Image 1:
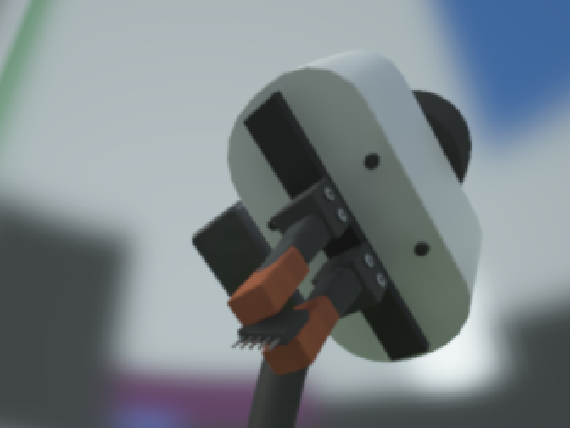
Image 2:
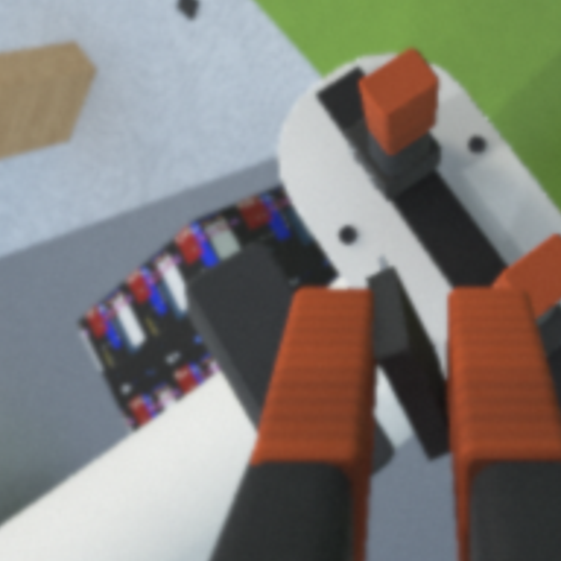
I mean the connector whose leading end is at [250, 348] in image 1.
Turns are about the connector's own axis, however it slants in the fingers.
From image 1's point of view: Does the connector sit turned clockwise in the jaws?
yes
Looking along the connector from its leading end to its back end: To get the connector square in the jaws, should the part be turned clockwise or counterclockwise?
counterclockwise
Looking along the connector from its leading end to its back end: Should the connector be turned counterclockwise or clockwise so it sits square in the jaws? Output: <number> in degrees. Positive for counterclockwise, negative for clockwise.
23.0
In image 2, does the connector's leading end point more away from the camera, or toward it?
away
